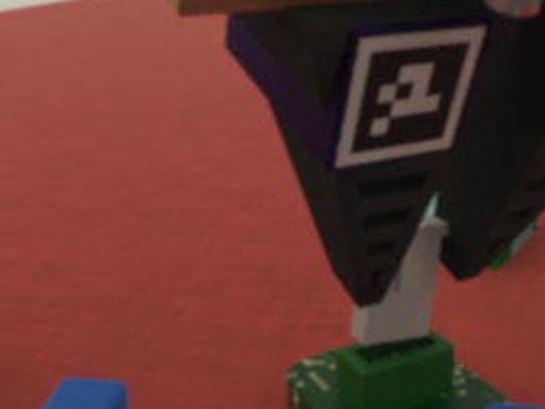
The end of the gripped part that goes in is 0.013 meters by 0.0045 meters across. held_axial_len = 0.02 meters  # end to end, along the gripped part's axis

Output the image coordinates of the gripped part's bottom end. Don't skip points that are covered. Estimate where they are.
[389, 336]
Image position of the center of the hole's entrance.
[395, 346]
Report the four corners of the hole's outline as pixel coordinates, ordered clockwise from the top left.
[352, 350], [420, 329], [438, 342], [368, 364]
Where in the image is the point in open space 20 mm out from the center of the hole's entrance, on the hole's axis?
[396, 234]
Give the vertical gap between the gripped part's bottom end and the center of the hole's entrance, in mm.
1.2 mm
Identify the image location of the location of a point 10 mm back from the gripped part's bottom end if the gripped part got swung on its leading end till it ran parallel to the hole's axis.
[389, 281]
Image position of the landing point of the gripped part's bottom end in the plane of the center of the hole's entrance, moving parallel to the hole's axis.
[389, 342]
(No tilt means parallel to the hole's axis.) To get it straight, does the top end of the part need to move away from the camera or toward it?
Toward
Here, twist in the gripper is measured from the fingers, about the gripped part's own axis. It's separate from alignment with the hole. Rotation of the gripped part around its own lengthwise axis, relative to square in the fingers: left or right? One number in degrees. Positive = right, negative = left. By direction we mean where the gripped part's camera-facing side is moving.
0
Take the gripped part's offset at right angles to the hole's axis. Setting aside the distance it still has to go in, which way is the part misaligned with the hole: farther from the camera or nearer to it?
Farther
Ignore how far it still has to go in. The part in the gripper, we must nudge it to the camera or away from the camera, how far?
To the camera, 1.3 mm.
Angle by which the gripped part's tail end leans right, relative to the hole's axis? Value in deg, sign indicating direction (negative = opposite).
6
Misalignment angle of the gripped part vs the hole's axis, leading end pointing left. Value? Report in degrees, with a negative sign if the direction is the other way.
6
